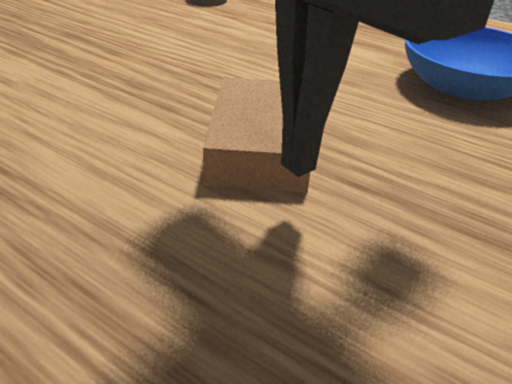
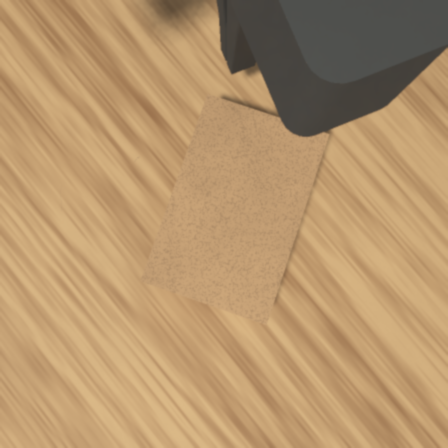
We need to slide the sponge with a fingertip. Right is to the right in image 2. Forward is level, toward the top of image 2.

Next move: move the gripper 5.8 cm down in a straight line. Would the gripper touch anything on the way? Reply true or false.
true
